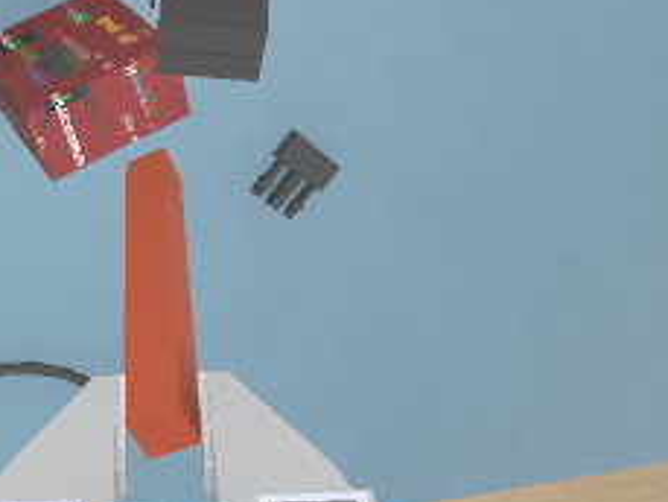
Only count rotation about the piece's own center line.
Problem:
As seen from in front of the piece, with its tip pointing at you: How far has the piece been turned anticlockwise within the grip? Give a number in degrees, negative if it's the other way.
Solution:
-22
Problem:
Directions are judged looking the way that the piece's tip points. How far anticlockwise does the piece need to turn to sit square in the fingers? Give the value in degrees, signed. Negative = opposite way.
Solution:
-22
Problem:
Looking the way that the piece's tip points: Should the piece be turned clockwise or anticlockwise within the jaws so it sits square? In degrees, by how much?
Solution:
22° clockwise
